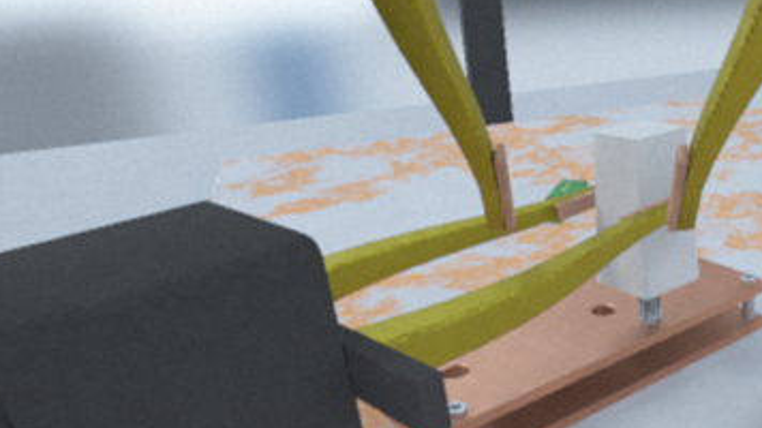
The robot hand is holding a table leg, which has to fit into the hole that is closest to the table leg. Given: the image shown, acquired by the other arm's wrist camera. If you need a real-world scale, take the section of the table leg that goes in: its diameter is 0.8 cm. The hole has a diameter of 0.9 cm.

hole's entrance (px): [603, 309]
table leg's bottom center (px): [650, 319]
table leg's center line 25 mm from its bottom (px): [646, 254]
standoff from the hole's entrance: 1.3 mm
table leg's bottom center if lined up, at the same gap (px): [603, 306]
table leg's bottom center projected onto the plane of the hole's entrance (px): [650, 322]
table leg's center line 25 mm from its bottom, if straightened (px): [648, 254]
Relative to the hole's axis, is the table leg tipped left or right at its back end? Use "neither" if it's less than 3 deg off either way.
neither
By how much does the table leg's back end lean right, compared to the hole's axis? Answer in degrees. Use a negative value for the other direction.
-1
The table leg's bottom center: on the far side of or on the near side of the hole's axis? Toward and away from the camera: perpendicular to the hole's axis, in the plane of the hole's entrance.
near side
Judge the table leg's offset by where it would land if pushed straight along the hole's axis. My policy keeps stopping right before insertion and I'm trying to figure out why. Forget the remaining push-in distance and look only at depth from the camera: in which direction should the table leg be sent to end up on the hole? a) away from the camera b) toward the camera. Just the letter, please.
a
